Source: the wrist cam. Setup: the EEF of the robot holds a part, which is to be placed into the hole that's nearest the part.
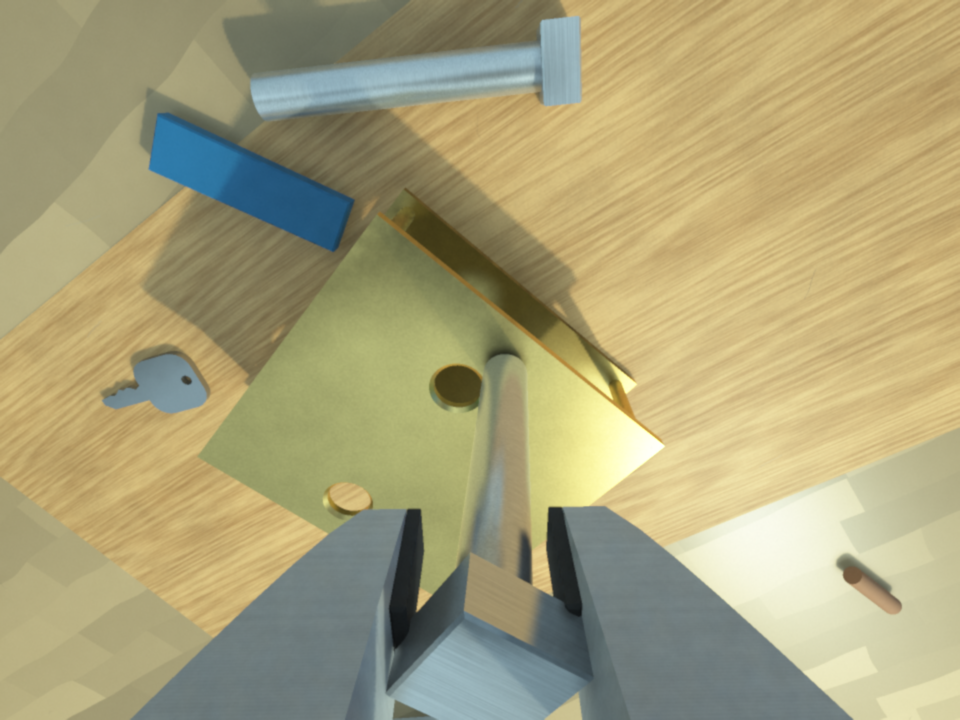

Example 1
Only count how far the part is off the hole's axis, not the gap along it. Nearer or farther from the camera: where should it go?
farther
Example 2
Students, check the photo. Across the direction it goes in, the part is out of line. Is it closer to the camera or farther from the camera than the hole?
Closer
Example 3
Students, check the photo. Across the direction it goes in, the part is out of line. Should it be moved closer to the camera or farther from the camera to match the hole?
Farther
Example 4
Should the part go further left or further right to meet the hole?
left
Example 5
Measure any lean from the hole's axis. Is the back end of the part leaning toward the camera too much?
Yes
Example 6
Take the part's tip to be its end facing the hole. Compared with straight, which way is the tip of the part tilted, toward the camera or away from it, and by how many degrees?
Away from the camera, 2°
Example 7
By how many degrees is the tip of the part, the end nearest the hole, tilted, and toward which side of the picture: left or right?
2° to the right
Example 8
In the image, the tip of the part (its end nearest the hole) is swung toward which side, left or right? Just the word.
right
